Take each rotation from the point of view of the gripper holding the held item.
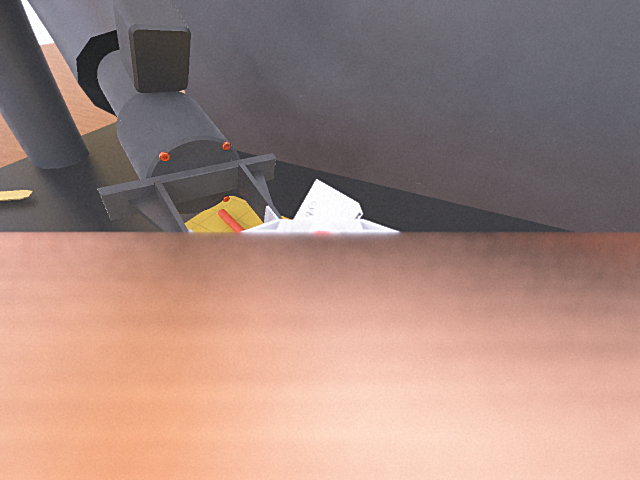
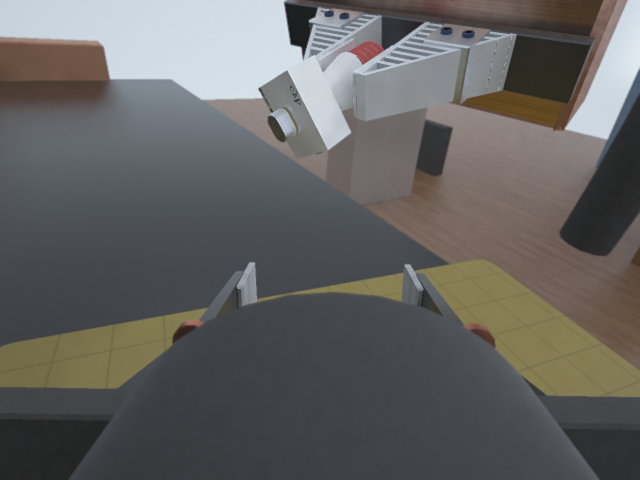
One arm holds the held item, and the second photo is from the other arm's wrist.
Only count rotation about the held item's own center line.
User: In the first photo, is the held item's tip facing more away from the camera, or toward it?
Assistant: Away

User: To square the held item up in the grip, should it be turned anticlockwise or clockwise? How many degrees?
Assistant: Anticlockwise, 30°

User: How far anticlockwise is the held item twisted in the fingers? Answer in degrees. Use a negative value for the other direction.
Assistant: -30

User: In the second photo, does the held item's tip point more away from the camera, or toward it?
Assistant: Toward
